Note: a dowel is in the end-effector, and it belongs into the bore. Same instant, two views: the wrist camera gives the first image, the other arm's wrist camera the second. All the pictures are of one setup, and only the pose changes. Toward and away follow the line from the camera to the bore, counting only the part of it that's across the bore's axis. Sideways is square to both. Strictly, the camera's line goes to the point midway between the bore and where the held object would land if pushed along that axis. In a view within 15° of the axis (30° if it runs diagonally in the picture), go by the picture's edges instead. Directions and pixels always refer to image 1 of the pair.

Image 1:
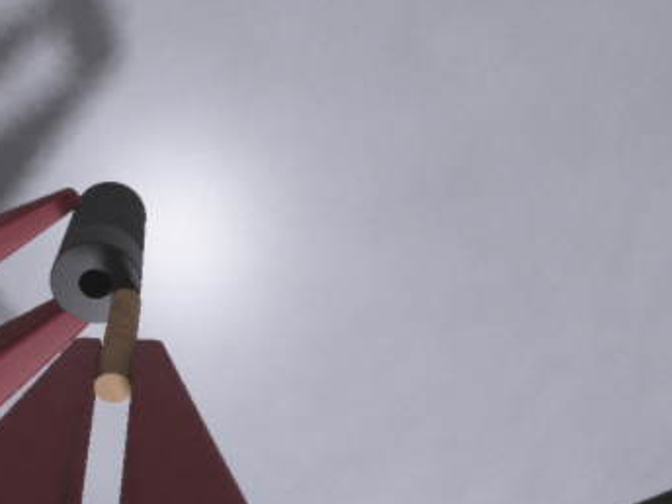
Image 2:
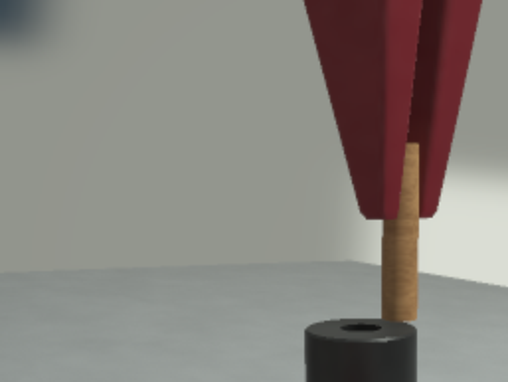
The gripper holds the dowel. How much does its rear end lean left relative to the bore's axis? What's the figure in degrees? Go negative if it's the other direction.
1

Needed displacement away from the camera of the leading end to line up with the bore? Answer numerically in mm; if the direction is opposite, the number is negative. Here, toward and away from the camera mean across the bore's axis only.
-2.2

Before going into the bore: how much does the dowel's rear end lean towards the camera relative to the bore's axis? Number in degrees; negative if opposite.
-2
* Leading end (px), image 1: (126, 301)
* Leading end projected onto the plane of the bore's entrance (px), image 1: (126, 299)
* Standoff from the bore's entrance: 1.2 mm

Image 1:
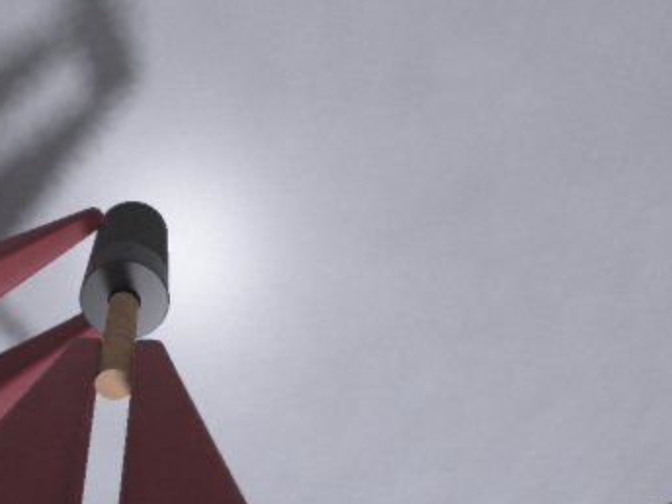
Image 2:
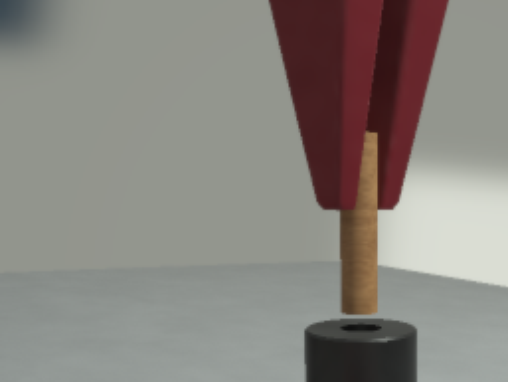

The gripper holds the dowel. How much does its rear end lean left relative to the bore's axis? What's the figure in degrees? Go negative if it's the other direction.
0

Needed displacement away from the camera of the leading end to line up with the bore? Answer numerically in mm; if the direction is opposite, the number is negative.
0.3

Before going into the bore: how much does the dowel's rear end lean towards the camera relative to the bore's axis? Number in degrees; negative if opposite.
0
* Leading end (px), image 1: (123, 305)
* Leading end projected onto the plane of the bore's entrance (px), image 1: (124, 300)
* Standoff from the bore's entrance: 2.7 mm

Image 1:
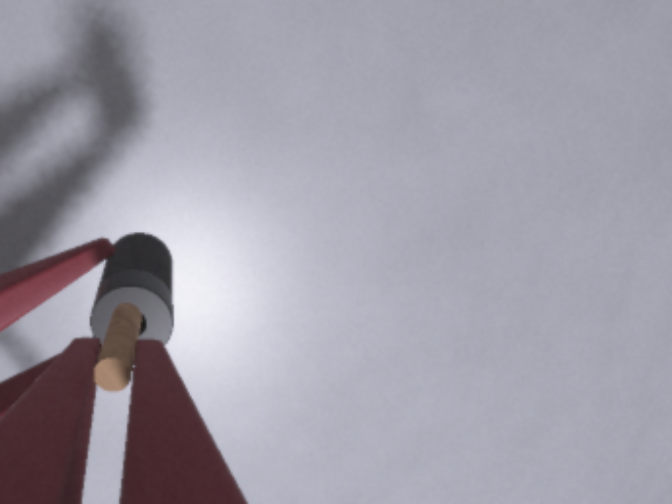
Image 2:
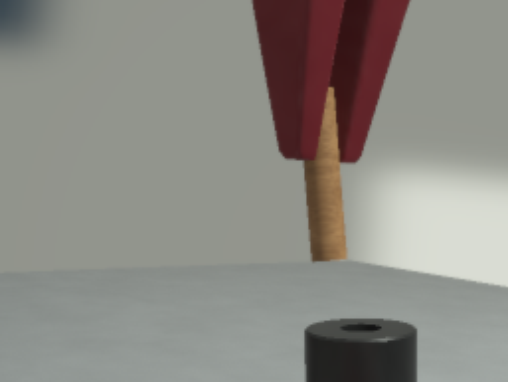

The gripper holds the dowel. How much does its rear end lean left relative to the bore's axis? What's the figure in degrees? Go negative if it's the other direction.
2

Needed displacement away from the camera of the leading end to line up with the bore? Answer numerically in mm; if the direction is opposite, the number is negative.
6.6

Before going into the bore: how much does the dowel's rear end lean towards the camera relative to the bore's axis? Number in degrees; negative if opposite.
5
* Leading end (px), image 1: (126, 316)
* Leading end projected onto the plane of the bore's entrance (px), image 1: (130, 296)
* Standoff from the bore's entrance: 11.1 mm

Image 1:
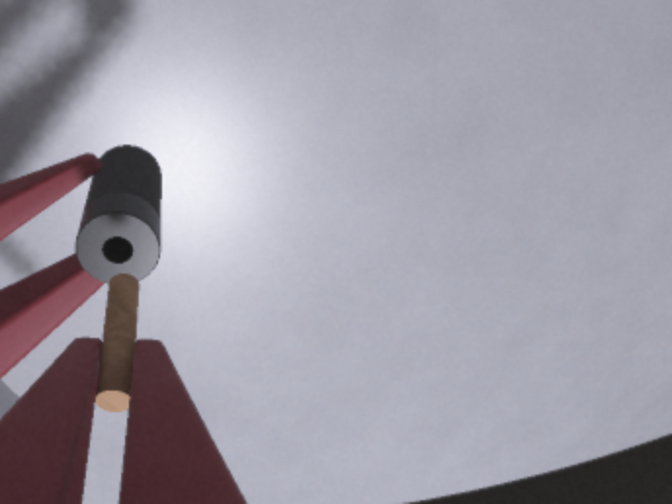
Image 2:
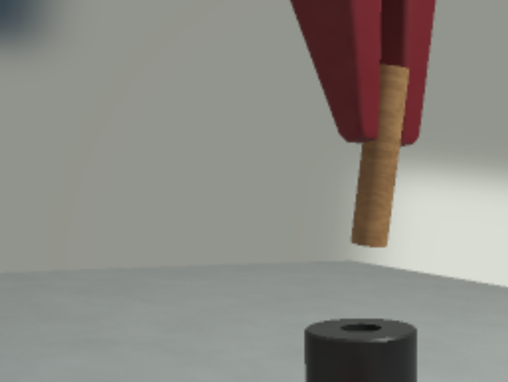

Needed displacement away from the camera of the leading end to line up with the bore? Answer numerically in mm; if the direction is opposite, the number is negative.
0.3

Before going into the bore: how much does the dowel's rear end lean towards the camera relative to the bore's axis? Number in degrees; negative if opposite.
-9
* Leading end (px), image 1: (124, 285)
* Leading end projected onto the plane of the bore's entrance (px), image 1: (127, 250)
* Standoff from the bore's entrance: 14.1 mm

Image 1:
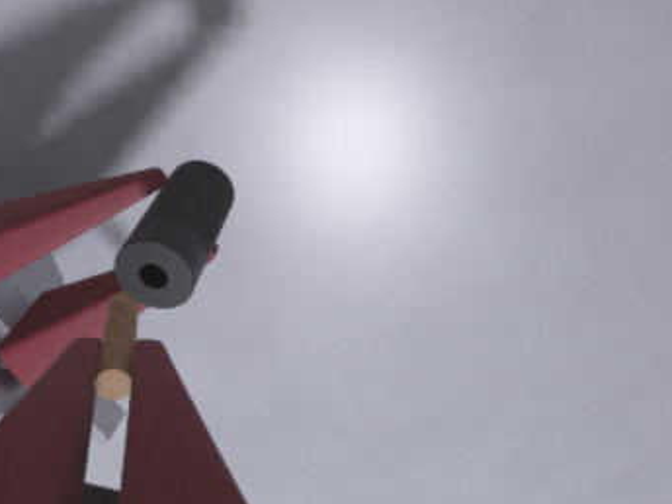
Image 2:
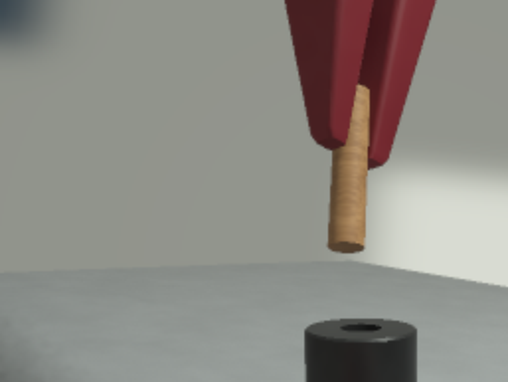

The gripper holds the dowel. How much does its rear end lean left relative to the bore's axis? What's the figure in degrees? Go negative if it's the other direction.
-11

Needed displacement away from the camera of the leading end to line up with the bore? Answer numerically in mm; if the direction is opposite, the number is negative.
0.7

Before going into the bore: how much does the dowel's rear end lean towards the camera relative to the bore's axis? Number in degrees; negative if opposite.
19
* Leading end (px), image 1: (123, 305)
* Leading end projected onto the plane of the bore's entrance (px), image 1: (145, 269)
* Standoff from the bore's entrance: 13.6 mm

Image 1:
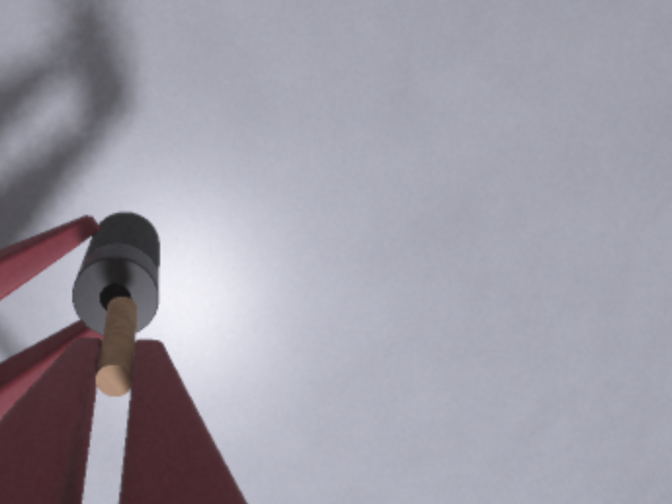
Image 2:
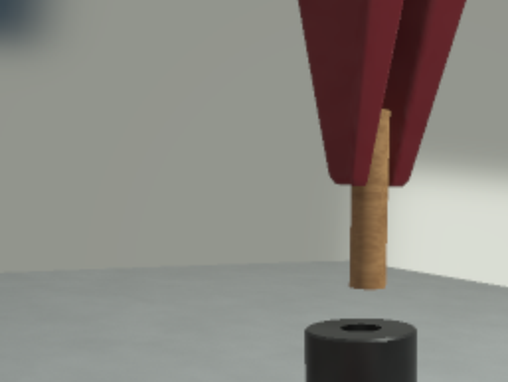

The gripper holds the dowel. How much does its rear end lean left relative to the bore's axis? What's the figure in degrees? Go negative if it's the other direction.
-1

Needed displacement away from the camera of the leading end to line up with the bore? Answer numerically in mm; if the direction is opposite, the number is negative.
0.3

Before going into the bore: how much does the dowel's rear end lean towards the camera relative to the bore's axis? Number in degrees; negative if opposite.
-1
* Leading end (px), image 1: (122, 310)
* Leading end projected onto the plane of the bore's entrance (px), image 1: (124, 298)
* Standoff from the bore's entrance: 6.7 mm
